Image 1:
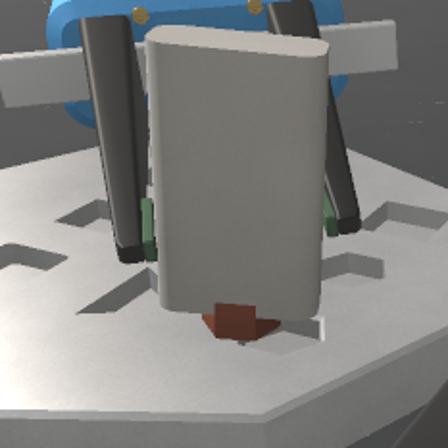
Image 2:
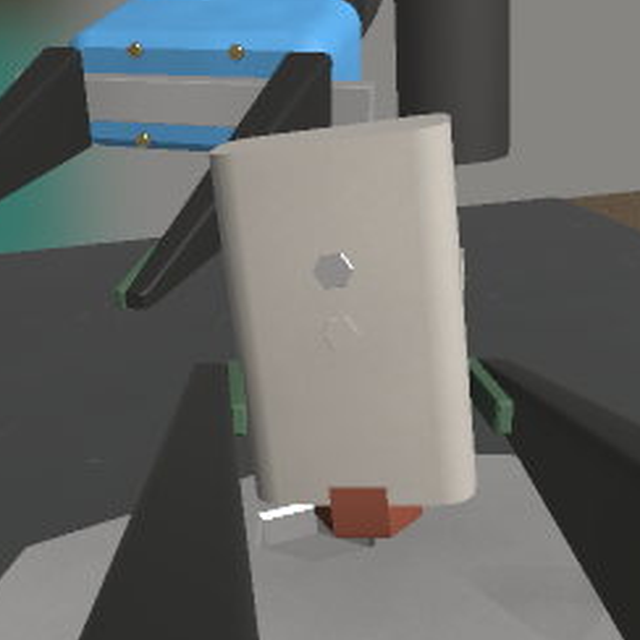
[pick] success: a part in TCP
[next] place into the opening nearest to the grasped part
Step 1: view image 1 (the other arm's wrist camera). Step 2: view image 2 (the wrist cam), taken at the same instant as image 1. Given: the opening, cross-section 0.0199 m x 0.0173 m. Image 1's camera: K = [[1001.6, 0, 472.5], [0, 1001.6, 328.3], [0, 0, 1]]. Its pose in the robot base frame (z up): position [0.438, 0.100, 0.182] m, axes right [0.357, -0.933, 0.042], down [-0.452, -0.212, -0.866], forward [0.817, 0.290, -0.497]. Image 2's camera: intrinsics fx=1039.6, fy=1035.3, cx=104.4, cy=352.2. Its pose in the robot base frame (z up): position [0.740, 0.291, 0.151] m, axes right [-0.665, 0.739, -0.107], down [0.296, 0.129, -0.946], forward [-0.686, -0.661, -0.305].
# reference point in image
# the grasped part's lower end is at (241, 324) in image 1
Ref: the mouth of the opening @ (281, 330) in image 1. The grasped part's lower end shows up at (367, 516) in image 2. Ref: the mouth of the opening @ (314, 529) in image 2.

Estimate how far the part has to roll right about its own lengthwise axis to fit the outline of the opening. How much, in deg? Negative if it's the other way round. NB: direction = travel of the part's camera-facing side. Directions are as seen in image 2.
-23
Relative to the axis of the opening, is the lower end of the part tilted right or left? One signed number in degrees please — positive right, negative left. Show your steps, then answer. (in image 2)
Lower end at (367, 516)
50 mm back along its center line: (335, 219)
If it were straight, that would be at (357, 217)
The difference has a component of 22.1 px left
At about 6.87 px/mm, that's 22.1 / 6.87 = 3.2 mm
Its back end leans asin(3.2 / 50) = 4° that way, so its lower end points right
=> +4
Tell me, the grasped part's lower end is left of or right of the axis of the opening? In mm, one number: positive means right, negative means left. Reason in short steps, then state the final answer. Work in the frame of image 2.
Lower end at (367, 516), opening at (314, 529)
Gap along the axis ≈ 2.2 mm
Pushed straight in, it lands at (368, 528)
Its miss has a component of 53.8 px right
Scale that way ≈ 6.19 px/mm
Offset = 53.8 / 6.19 = 8.7 mm
=> +8.7
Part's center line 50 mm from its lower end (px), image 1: (239, 105)
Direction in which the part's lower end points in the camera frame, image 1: [-0.10, 0.87, 0.48]
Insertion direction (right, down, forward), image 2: [0.11, 0.95, 0.30]
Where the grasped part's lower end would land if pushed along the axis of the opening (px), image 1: (242, 332)
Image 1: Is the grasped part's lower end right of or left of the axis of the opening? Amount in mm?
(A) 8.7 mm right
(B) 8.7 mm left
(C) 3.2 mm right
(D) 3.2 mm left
B
